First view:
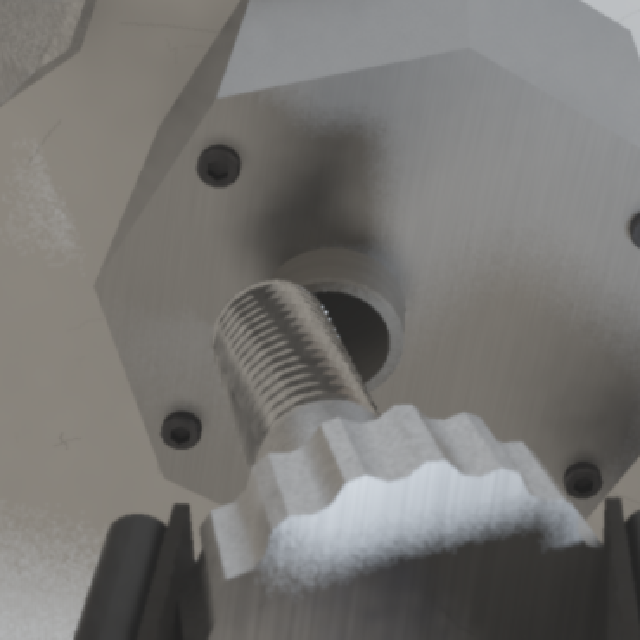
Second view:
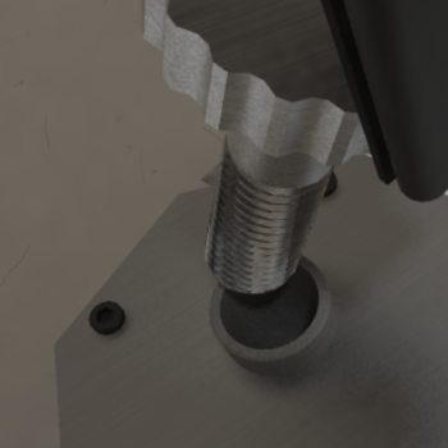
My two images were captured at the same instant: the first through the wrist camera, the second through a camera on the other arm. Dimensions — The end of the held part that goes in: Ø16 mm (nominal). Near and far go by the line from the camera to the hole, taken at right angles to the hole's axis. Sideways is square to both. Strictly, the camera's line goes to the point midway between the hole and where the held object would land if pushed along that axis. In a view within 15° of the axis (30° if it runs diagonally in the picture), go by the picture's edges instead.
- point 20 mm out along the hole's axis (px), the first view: [318, 438]
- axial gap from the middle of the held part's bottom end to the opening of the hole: 3 mm
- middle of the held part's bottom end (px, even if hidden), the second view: [251, 254]
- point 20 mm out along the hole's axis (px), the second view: [239, 251]
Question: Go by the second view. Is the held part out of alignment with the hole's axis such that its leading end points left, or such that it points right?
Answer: left
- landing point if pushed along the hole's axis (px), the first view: [271, 321]
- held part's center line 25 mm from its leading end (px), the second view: [270, 187]
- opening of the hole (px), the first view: [329, 342]
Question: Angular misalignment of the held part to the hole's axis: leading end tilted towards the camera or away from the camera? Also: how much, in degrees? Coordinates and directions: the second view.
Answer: 12° away
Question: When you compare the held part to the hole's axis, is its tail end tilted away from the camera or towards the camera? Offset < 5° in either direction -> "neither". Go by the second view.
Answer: towards
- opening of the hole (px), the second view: [269, 302]
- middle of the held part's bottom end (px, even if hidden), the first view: [269, 332]
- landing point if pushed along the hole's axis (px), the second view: [255, 260]
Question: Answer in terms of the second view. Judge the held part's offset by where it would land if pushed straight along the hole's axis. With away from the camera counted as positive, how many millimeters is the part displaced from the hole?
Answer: 9 mm
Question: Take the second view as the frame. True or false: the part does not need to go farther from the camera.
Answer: True
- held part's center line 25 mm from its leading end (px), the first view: [301, 410]
